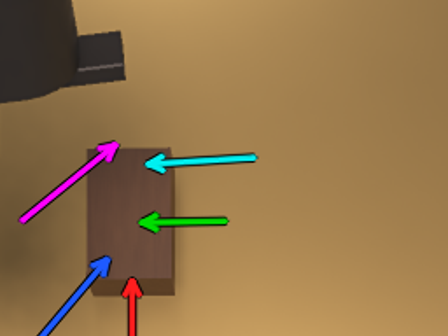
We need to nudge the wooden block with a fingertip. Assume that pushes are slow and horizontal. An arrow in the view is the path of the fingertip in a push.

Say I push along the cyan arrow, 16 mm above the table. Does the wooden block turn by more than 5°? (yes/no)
yes
